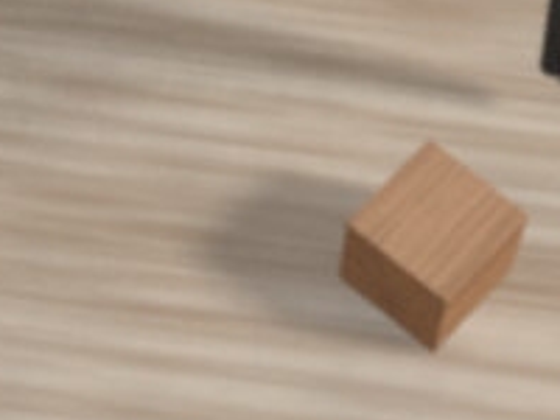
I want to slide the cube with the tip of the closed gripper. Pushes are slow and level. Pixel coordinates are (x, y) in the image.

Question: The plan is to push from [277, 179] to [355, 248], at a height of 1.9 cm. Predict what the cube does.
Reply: It slides, and turns counterclockwise by about 20° (seen from above).
